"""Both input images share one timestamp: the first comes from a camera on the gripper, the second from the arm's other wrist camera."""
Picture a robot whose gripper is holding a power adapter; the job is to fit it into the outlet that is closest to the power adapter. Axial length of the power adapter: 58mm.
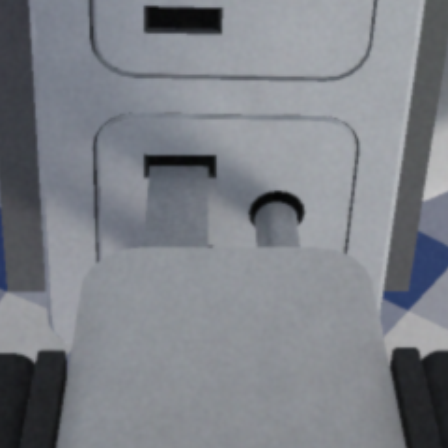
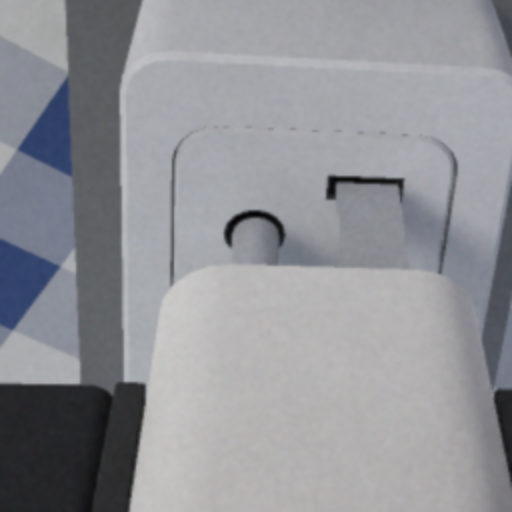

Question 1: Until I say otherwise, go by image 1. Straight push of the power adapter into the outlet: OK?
Yes. It's lined up and straight, so guide it straight in.
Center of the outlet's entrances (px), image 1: (224, 212)
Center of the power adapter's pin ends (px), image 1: (223, 215)
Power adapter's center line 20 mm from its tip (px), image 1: (226, 350)
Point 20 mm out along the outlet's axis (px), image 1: (228, 346)
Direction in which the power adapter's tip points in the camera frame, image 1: [-0.08, -0.48, 0.88]
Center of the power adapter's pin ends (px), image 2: (312, 235)
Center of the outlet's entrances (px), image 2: (310, 236)
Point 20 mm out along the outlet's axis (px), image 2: (313, 379)
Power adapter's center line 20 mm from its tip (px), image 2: (315, 378)
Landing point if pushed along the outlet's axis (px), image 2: (312, 233)
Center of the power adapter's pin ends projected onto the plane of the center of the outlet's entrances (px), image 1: (223, 214)
